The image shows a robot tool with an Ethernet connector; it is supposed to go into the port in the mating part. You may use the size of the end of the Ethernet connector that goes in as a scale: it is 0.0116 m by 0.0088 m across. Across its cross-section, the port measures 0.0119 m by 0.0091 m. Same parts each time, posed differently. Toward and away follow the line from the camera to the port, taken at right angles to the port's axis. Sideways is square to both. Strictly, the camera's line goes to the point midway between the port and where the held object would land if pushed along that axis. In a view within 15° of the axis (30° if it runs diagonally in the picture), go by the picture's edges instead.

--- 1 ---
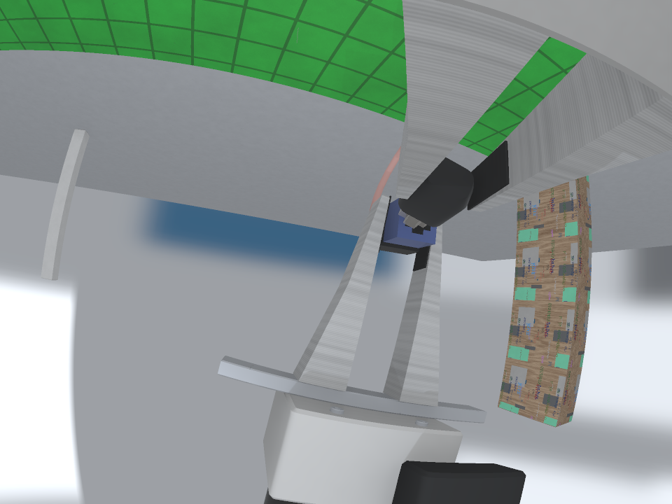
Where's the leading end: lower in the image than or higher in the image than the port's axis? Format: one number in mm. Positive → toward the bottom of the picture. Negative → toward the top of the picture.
-3
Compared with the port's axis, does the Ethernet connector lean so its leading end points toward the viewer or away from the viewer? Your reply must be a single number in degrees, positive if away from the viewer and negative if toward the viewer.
9.3
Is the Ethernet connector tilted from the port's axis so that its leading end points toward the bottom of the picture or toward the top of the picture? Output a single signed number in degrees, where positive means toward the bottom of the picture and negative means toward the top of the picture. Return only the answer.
6.8
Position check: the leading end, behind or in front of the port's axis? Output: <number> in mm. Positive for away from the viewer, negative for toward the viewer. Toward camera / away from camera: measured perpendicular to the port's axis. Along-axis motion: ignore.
-2
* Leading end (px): (413, 214)
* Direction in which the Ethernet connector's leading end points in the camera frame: [-0.03, 0.14, 0.99]
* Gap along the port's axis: 3 mm

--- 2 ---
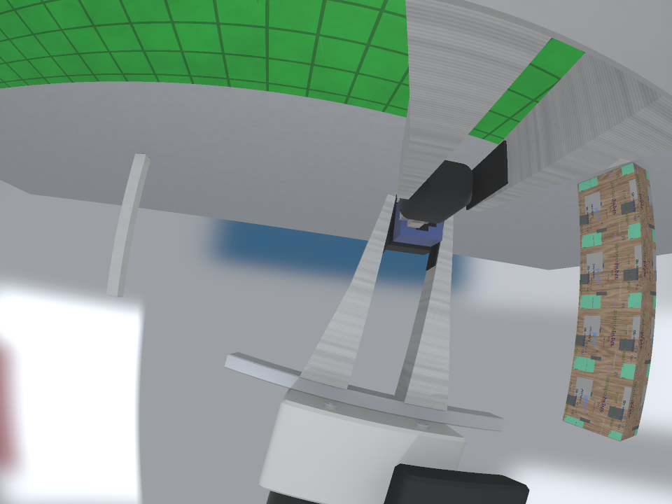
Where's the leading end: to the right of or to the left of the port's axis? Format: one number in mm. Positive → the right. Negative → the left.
-4
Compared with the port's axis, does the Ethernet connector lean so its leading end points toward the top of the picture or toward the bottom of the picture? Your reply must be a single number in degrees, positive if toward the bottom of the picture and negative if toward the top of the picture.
-0.1
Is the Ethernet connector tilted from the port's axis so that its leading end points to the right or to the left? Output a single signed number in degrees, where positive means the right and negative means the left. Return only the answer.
-0.1
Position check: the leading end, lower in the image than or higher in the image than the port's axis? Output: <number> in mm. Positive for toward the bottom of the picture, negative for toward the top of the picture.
-1
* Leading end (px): (413, 214)
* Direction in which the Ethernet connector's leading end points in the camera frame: [-0.03, 0.14, 0.99]
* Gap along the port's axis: 0 mm

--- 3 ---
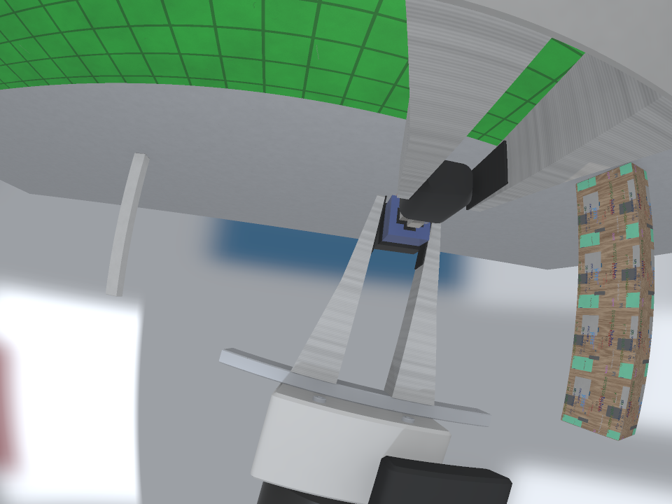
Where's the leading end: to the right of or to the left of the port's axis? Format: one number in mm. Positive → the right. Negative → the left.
0
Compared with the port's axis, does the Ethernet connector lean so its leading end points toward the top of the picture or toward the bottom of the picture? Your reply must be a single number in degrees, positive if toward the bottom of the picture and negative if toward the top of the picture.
0.0
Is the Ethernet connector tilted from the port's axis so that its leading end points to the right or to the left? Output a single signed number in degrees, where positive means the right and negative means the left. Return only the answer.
0.0
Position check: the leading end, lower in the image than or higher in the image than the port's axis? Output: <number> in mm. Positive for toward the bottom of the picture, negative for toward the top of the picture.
0
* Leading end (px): (413, 214)
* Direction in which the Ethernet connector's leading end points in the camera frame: [-0.03, 0.14, 0.99]
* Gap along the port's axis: 5 mm

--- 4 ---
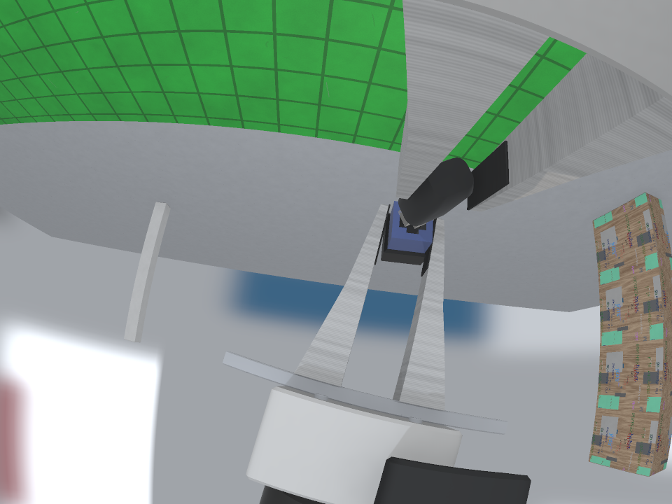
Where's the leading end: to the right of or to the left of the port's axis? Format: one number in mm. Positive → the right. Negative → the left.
-1
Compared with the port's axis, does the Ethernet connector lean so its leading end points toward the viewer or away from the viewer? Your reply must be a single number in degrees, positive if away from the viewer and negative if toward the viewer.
6.4
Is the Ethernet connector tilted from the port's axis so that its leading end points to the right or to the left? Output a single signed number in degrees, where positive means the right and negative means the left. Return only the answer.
-7.2
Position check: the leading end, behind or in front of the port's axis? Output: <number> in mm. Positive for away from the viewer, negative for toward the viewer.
-1
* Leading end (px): (413, 214)
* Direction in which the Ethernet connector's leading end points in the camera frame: [-0.03, 0.14, 0.99]
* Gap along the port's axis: 9 mm

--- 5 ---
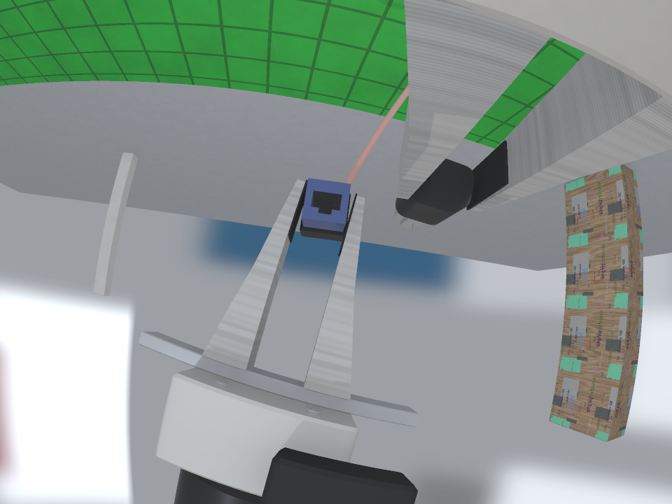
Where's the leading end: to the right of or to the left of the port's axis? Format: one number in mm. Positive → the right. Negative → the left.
32
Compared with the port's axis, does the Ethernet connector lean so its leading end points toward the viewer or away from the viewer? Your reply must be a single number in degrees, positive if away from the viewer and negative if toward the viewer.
-1.4
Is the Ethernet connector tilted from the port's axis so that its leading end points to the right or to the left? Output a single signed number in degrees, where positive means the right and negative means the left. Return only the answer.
-2.2
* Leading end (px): (408, 214)
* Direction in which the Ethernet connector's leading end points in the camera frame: [-0.10, 0.15, 0.98]
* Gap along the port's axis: 3 mm

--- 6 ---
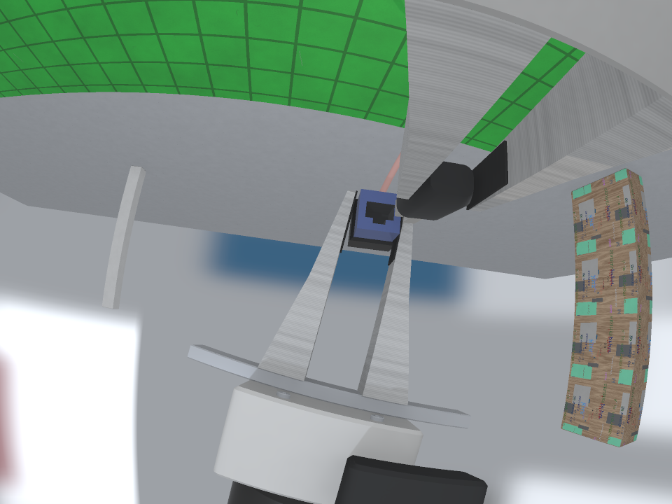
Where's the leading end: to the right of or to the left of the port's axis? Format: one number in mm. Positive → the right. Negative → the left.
11
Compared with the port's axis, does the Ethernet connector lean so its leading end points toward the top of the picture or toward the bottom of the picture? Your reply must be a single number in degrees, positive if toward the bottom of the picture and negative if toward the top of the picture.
-5.3
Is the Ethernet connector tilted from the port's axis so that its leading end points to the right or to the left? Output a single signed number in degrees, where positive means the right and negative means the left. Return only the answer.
-3.1
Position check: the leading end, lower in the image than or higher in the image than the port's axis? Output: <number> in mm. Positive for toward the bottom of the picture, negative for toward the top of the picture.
1
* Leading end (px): (408, 209)
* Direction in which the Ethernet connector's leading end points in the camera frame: [-0.09, 0.09, 0.99]
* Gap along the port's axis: 4 mm

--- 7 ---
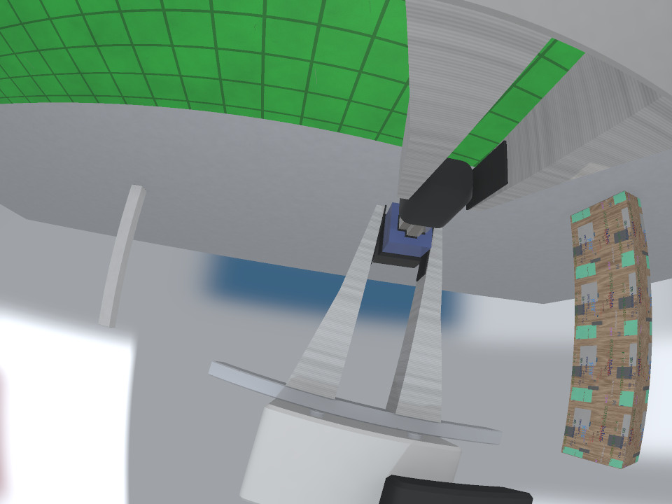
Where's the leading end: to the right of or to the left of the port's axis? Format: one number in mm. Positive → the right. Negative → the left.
0
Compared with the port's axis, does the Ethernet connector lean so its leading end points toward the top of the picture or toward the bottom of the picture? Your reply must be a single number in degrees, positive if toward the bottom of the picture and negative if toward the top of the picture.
0.0
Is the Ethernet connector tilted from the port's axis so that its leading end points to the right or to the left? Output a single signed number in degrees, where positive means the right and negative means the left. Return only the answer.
0.0
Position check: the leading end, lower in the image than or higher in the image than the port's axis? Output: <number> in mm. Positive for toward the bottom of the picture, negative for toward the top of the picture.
0
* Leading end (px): (413, 223)
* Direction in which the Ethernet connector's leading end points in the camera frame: [-0.04, 0.25, 0.97]
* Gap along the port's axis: 2 mm

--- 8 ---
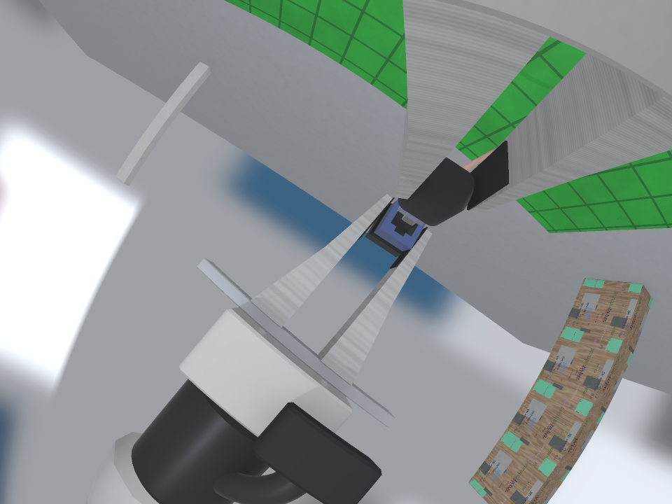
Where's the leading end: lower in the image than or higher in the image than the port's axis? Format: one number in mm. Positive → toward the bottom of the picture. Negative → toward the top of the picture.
-3
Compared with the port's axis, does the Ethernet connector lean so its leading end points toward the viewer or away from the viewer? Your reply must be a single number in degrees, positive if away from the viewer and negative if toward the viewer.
0.4
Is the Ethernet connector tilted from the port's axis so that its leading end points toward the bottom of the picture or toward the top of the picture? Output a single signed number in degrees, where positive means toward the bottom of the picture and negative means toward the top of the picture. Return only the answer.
2.9
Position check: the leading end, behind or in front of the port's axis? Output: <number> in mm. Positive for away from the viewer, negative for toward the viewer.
-2
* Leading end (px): (412, 211)
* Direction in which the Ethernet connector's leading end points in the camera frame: [-0.04, 0.11, 0.99]
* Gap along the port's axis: 24 mm
